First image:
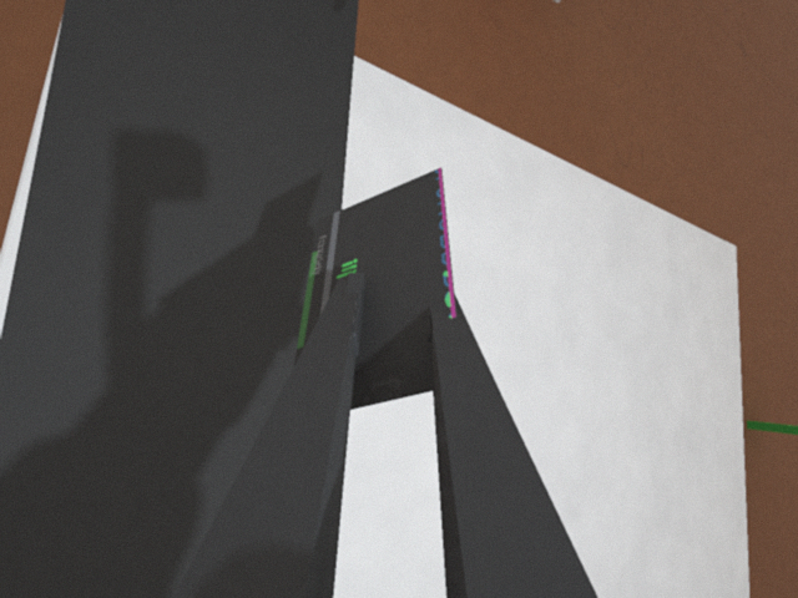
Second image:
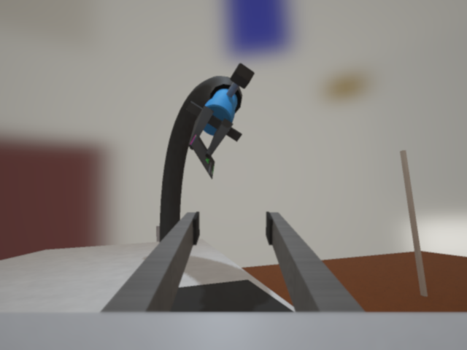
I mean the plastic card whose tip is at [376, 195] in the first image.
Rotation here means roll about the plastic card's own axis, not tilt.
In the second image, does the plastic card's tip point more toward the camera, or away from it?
Toward
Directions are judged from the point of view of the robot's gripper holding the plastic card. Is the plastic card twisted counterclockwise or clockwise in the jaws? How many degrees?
Counterclockwise, 28 degrees
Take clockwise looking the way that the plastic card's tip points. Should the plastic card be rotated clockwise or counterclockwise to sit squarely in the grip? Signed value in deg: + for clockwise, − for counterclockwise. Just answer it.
28
